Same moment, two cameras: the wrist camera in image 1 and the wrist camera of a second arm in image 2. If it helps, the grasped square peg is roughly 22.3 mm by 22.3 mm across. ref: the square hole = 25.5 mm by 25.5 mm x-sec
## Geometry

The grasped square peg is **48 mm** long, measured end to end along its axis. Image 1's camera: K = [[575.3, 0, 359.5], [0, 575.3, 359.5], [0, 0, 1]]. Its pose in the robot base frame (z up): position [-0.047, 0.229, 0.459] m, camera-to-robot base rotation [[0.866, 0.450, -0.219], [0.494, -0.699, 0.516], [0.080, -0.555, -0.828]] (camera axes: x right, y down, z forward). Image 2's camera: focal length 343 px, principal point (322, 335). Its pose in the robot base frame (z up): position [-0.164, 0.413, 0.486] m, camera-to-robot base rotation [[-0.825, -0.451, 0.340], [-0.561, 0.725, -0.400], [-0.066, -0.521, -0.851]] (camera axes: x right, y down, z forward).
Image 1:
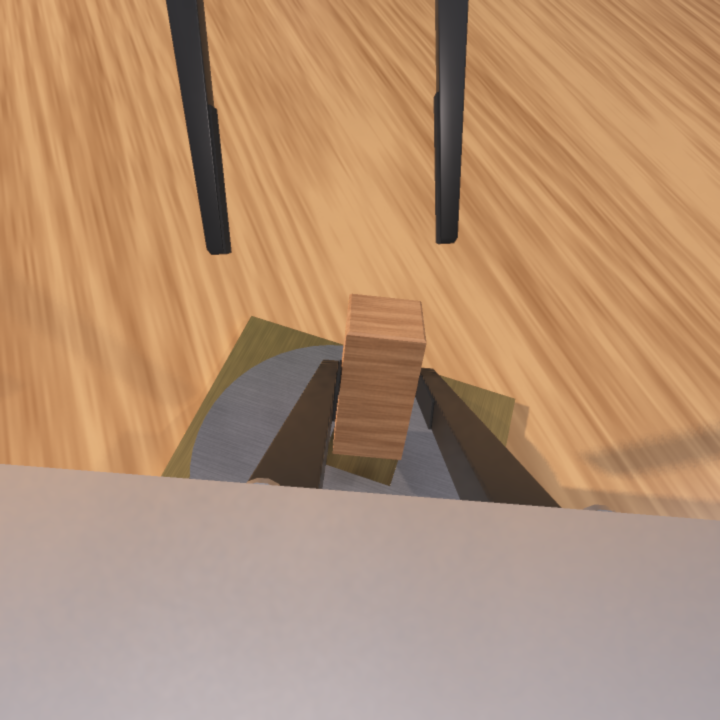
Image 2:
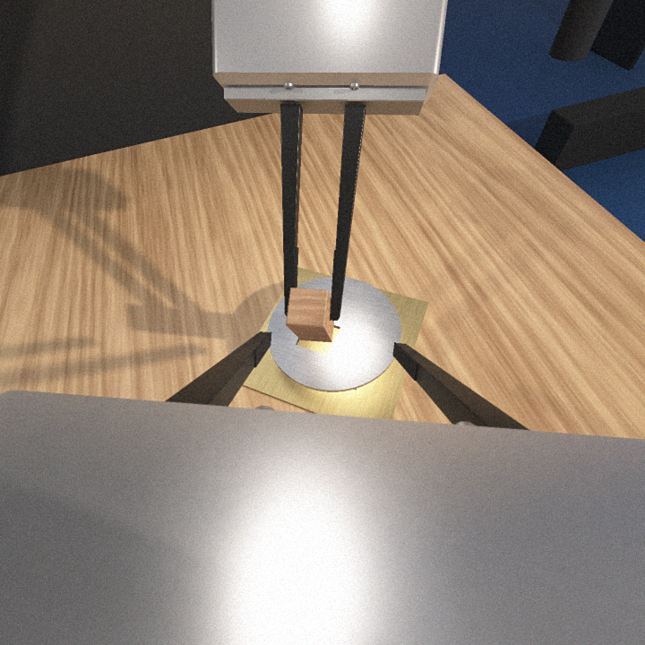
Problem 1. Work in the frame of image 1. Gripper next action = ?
Swing the grasped square peg's top 19.6° closer to the camera, pivoting on its tip. Turn it 15.0° clockwise, as seen from its top. Move the grasped square peg 1.8 mm farther from the camera. Then push it straight in.
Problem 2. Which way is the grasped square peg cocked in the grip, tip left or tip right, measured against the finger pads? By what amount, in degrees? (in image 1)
left, 1.7°
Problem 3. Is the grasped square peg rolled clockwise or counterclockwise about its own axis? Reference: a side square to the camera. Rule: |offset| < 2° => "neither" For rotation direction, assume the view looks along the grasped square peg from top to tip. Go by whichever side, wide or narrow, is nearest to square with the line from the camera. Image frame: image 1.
counterclockwise
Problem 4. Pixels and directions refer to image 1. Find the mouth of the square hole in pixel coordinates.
(366, 442)
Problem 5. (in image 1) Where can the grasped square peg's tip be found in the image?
(367, 434)
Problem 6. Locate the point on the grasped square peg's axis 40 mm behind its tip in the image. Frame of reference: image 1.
(382, 337)
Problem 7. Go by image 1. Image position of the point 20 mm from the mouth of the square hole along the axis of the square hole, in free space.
(371, 416)
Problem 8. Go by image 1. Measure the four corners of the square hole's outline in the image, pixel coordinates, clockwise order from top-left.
(343, 402), (409, 424), (390, 486), (320, 462)
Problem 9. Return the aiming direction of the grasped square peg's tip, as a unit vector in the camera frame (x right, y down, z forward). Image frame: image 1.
[-0.11, 0.80, 0.59]
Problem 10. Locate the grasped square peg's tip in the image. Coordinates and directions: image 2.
(318, 326)
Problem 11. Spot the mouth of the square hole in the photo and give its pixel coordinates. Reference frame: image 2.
(318, 335)
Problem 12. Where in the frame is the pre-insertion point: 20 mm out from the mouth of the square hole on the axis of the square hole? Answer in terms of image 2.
(316, 320)
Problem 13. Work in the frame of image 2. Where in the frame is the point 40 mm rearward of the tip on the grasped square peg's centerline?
(309, 310)
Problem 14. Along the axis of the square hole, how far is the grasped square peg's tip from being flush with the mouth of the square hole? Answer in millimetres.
10.1 mm
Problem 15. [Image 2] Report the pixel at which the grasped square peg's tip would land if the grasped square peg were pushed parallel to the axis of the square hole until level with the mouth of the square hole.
(319, 333)
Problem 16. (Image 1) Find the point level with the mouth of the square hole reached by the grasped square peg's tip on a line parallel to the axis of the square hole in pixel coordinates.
(364, 447)
